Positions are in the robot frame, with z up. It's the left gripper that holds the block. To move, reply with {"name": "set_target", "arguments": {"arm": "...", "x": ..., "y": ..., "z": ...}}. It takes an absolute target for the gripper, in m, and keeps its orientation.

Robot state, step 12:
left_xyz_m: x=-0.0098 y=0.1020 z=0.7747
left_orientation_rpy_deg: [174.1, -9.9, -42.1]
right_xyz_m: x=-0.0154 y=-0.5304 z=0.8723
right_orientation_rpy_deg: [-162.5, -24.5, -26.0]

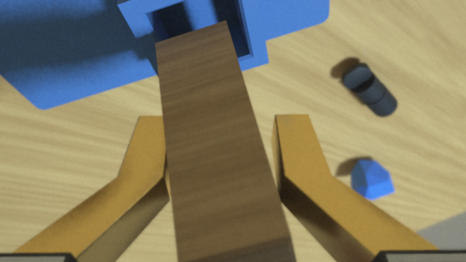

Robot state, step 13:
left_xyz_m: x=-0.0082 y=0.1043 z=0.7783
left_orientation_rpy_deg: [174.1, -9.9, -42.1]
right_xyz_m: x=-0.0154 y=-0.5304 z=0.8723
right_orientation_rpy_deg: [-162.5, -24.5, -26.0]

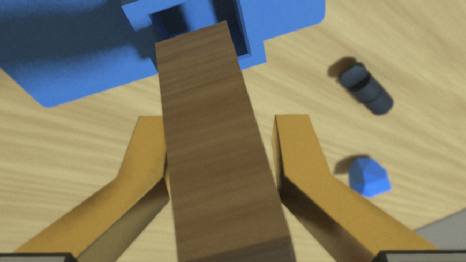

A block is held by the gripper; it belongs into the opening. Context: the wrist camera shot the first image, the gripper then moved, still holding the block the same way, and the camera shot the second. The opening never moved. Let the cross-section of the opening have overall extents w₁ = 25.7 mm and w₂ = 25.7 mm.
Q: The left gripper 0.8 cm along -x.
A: {"name": "set_target", "arguments": {"arm": "left", "x": -0.0162, "y": 0.1043, "z": 0.7783}}
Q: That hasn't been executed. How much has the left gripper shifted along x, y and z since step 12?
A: x=0.0016 y=0.0023 z=0.0036
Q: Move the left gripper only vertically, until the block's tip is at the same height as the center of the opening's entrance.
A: {"name": "set_target", "arguments": {"arm": "left", "x": -0.0082, "y": 0.1043, "z": 0.7704}}
